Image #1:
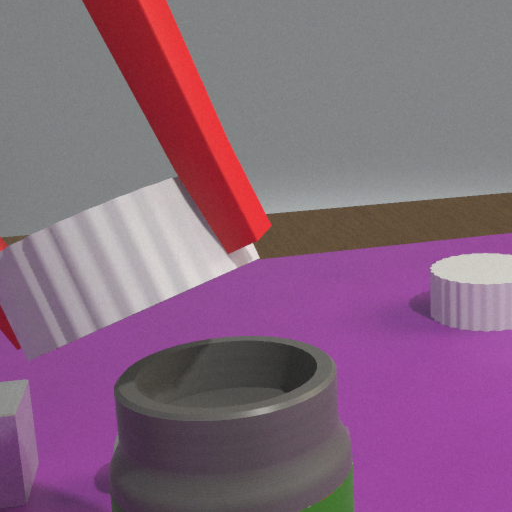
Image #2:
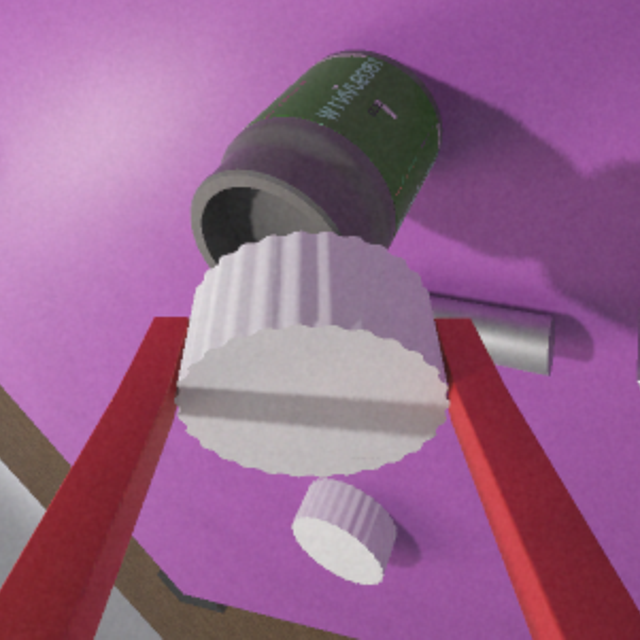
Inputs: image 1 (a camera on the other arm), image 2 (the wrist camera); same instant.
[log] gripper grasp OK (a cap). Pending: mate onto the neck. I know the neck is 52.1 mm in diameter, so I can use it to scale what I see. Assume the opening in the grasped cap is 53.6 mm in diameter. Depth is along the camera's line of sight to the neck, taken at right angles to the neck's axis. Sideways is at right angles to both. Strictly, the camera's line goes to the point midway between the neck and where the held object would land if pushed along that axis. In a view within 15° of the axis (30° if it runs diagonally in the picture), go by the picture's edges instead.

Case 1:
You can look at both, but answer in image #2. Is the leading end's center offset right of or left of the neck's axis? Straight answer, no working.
Right

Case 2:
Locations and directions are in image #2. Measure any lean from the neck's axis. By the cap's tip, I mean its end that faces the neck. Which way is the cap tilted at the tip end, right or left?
Left
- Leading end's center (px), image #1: (148, 307)
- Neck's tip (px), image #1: (227, 371)
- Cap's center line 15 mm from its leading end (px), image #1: (121, 251)
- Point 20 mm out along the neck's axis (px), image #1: (222, 292)
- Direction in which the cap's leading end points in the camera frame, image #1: [0.41, 0.91, 0.07]
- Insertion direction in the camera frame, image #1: [0.00, 0.97, 0.25]
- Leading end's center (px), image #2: (311, 316)
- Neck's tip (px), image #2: (265, 251)
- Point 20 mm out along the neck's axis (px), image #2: (227, 301)
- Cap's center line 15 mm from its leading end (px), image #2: (311, 371)
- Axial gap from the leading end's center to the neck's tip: 14 mm
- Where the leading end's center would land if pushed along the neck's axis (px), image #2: (334, 278)
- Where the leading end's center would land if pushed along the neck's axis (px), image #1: (153, 362)
